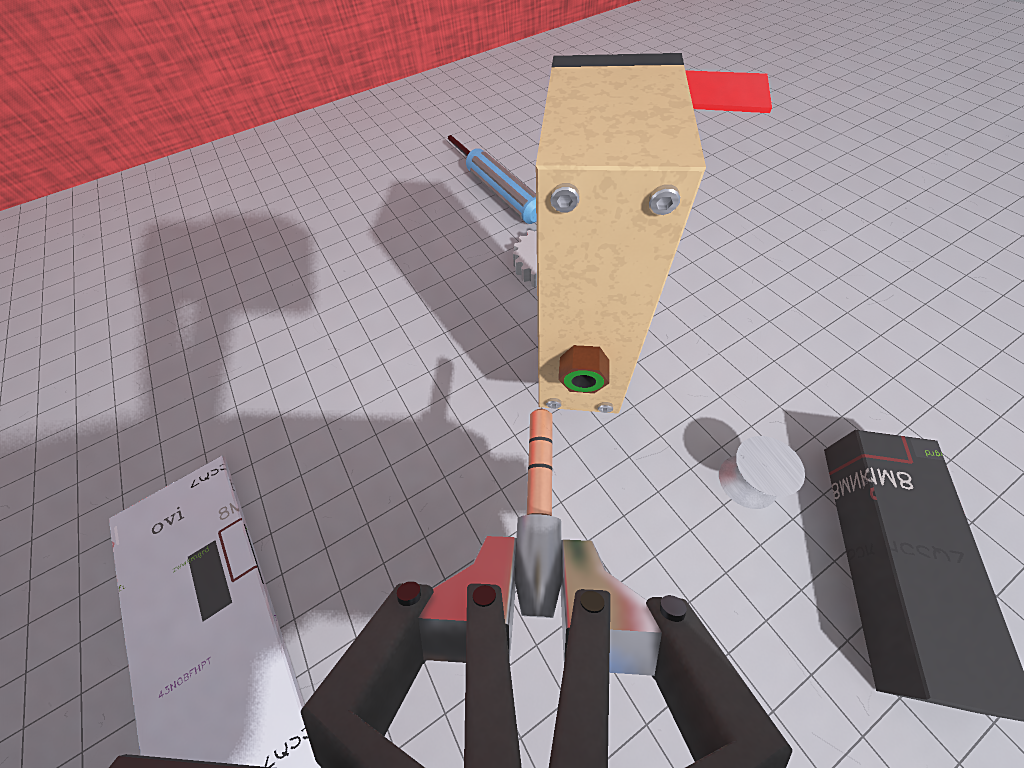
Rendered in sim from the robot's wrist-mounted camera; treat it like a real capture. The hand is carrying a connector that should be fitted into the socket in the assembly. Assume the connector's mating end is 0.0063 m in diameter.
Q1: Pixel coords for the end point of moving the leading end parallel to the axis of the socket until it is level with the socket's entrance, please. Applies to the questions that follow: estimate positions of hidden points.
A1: (543, 388)

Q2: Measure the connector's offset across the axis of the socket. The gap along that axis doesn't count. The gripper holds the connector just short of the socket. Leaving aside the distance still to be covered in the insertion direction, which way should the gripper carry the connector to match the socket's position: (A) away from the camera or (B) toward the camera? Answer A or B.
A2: B

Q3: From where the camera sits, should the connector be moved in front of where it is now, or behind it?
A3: in front

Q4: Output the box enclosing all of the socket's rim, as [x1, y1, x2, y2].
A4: [571, 374, 596, 387]

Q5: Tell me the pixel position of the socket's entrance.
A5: (583, 381)

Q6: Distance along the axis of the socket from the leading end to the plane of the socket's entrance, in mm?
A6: 8.0 mm

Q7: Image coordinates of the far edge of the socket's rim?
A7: (582, 387)

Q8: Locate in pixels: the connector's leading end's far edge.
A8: (541, 415)

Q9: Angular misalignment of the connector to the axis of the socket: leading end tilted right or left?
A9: left

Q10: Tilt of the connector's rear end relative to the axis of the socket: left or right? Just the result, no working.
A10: right

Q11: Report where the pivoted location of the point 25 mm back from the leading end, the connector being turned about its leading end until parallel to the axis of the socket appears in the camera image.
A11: (532, 499)

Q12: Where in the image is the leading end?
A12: (541, 412)
